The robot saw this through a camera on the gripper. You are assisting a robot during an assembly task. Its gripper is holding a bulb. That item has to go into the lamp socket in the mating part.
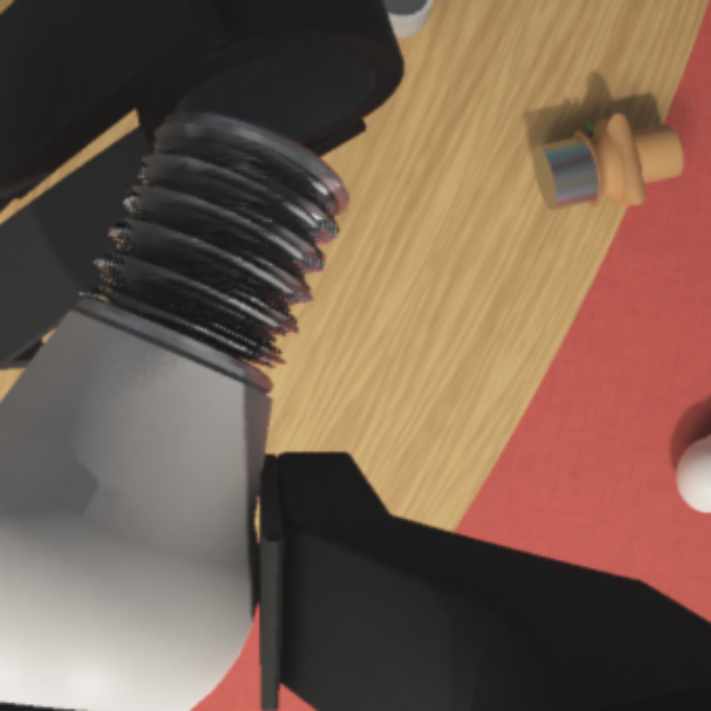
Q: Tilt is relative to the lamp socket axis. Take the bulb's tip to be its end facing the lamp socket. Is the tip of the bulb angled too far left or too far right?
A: Too far right

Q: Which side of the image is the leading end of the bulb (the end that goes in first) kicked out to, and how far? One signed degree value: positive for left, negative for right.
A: -35°

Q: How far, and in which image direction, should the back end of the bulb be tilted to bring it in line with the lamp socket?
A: 35° to the right

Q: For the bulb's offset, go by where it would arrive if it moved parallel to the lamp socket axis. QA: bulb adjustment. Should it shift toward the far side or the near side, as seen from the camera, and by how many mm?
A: Far side, 3.2 mm

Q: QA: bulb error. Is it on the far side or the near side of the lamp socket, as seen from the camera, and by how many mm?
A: Near side, 3.2 mm

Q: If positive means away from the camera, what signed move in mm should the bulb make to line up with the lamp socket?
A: +3.2 mm

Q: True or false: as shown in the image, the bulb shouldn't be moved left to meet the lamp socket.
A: True

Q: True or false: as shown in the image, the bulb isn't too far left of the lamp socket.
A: False

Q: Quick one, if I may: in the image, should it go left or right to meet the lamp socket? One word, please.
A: right
